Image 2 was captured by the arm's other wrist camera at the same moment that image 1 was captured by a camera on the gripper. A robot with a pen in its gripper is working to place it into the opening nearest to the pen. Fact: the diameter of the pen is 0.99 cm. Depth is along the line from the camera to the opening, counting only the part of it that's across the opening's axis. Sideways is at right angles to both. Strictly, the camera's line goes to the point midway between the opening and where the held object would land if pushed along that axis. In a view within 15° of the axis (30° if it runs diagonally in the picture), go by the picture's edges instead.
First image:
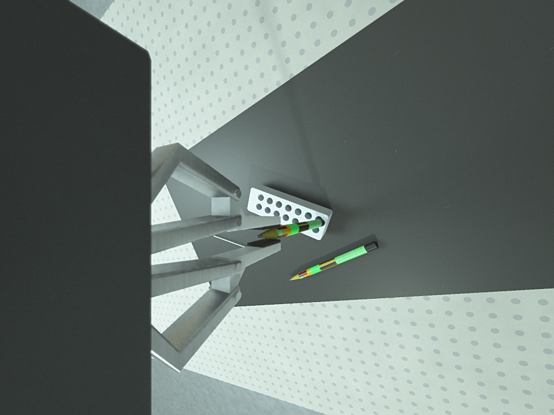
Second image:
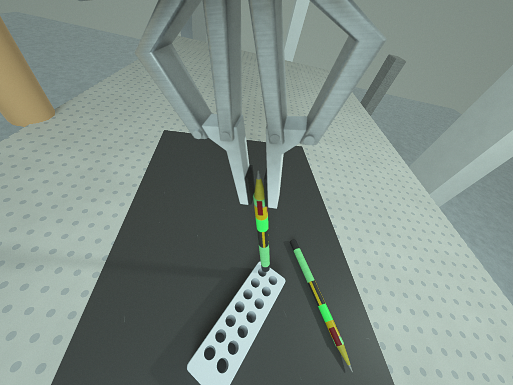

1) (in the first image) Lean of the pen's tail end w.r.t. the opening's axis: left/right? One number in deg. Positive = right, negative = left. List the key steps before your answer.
Leading end at (321, 222)
50 mm back along its center line: (308, 225)
If it were straight, that would be at (310, 237)
The difference has a component of 3.2 px left
At about 0.91 px/mm, that's 3.2 / 0.91 = 3.5 mm
Its tail end leans asin(3.5 / 50) = 4° that way, so its leading end points right
Final answer: -4
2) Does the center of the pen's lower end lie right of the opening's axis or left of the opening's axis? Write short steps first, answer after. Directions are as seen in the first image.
Leading end at (321, 222), opening at (318, 219)
Gap along the axis ≈ 3.6 mm
Pushed straight in, it lands at (322, 221)
Its miss has a component of 3.4 px right
Scale that way ≈ 0.77 px/mm
Offset = 3.4 / 0.77 = 4.4 mm
Final answer: Right
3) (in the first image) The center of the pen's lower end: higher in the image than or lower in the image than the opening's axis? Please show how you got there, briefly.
Leading end at (321, 222), opening at (318, 219)
Gap along the axis ≈ 3.6 mm
Pushed straight in, it lands at (322, 221)
Its miss has a component of 1.4 px down in the image
Scale that way ≈ 0.72 px/mm
Offset = 1.4 / 0.72 = 1.9 mm
Final answer: Lower
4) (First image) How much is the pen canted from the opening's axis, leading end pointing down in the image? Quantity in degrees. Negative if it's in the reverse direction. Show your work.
Leading end at (321, 222)
50 mm back along its center line: (308, 225)
If it were straight, that would be at (310, 237)
The difference has a component of 10.5 px up in the image
At about 0.86 px/mm, that's 10.5 / 0.86 = 12.2 mm
Its tail end leans asin(12.2 / 50) = 14° that way, so its leading end points down in the image
Final answer: 14
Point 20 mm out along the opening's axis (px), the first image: (314, 224)
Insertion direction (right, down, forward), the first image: [0.45, -0.25, 0.86]
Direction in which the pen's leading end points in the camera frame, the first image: [0.50, 0.00, 0.87]
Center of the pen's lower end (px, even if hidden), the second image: (265, 268)
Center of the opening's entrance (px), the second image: (262, 272)
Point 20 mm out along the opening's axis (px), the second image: (266, 265)
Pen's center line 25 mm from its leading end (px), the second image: (264, 259)
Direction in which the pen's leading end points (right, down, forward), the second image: [0.08, 0.68, 0.73]
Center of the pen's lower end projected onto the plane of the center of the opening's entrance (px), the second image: (264, 269)
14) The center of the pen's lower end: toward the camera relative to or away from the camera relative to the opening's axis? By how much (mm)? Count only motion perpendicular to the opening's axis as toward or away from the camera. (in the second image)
4.8 mm away
